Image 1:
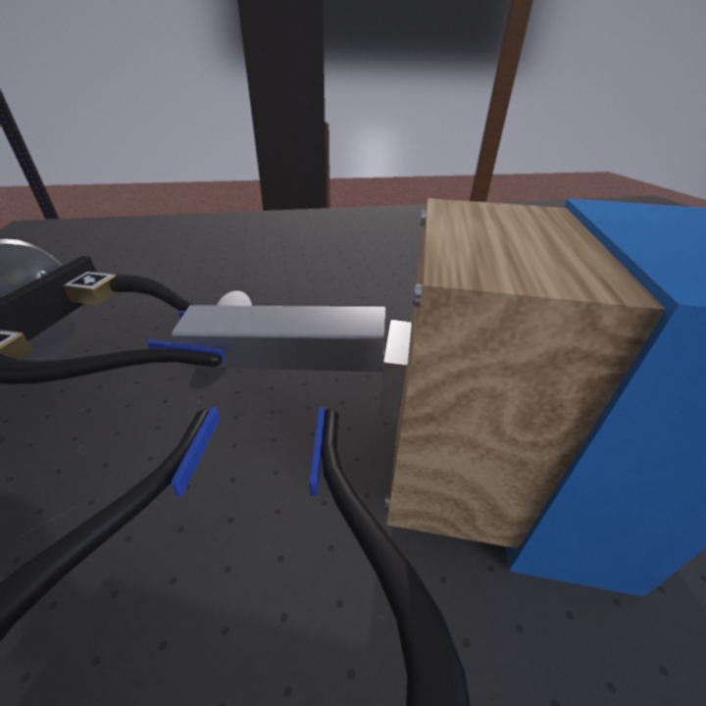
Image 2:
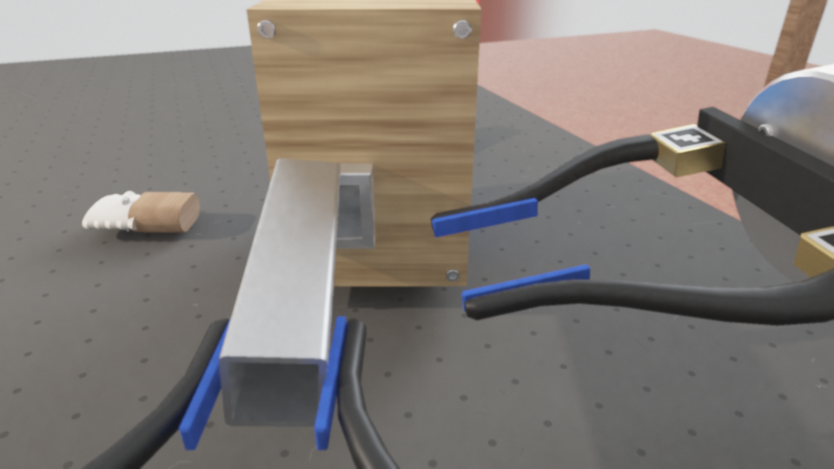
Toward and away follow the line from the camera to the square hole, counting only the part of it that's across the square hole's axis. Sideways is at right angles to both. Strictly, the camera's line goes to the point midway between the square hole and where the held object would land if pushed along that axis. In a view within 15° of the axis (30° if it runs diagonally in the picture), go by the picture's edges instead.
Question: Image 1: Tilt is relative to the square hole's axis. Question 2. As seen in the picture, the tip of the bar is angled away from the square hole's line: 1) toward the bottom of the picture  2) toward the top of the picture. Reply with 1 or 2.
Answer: 2
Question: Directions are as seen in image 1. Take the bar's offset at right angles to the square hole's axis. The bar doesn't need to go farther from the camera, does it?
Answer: Yes, it does.
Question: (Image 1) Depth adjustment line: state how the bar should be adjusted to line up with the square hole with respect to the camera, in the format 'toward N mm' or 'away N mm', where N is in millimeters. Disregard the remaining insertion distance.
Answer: away 1.2 mm
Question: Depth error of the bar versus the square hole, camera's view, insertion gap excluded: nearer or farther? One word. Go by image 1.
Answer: nearer
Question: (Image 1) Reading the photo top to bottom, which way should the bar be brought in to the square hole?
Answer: Toward the bottom
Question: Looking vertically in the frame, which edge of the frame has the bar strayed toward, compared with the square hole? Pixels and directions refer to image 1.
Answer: The top edge
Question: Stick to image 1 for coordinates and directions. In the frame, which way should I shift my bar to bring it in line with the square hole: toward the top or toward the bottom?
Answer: bottom
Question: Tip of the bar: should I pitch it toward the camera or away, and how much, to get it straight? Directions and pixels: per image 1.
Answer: Toward, 2°
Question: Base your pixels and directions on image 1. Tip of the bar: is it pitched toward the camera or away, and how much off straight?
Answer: Away, 2°
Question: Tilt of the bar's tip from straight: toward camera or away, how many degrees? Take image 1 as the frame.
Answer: Away, 2°
